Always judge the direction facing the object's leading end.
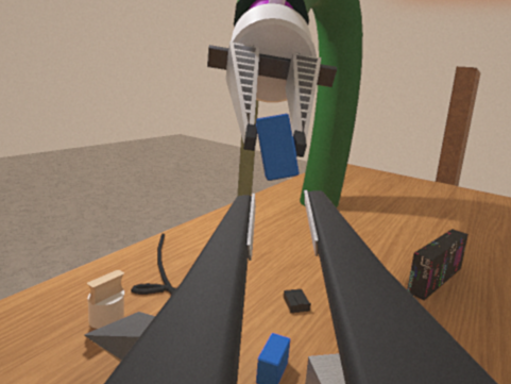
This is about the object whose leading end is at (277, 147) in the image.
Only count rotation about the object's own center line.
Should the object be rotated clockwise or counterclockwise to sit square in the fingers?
clockwise
